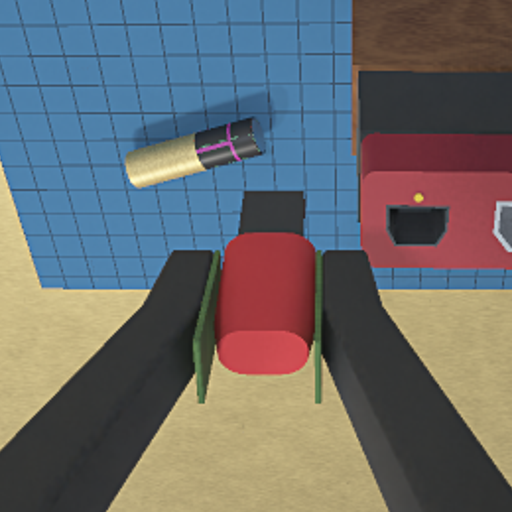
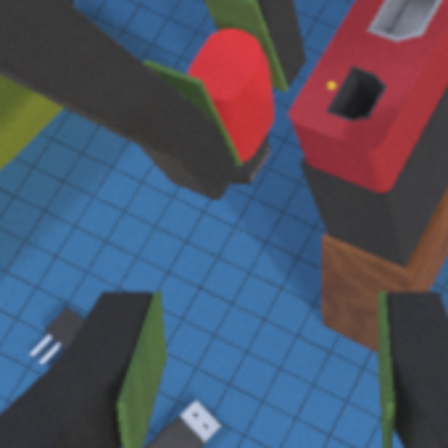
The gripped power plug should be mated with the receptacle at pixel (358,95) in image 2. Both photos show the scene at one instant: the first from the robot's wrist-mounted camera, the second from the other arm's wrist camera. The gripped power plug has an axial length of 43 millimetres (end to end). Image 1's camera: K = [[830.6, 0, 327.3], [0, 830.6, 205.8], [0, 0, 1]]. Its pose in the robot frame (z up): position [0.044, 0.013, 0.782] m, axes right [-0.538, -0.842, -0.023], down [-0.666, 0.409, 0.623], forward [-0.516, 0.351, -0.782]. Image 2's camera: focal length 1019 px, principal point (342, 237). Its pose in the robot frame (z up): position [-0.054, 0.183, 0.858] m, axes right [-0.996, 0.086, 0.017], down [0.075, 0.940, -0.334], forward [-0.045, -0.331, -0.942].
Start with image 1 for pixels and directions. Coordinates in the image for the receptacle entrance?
(416, 226)
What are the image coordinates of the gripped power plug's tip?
(275, 207)
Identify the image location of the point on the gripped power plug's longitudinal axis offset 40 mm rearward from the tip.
(263, 341)
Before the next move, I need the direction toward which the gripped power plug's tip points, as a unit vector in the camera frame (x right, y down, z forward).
[0.00, -0.60, 0.80]
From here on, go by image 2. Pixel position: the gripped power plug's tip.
(243, 160)
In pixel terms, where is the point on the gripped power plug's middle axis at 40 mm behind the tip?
(226, 71)
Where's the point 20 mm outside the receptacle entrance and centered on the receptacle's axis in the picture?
(346, 49)
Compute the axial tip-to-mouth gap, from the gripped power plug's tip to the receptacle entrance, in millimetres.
13.0 mm
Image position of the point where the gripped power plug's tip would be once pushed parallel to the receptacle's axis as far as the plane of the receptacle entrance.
(256, 185)
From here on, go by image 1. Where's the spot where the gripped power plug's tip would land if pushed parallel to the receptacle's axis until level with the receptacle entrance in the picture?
(279, 181)
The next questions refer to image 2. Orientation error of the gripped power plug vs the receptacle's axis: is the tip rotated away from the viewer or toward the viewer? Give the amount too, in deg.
away, 6°
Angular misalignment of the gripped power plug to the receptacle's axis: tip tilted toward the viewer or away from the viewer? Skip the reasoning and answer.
away
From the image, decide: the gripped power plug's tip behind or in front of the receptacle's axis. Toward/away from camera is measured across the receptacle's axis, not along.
in front
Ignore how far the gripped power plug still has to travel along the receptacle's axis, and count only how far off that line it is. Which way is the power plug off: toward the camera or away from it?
Toward the camera, 14.3 mm.
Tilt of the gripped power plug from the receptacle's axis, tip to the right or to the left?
left
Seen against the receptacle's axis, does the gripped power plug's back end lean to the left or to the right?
right
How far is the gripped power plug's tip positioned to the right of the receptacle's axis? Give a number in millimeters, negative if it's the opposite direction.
-31.3
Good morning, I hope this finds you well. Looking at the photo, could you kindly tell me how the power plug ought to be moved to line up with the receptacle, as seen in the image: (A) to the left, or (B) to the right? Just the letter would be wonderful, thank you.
B
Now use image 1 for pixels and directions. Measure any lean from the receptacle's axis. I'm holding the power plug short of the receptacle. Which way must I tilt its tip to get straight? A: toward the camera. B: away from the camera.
B
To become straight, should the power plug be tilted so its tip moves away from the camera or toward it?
It should be tilted so its tip moves away from the camera.
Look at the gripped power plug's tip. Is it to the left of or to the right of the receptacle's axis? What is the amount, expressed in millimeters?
left, 32.3 mm
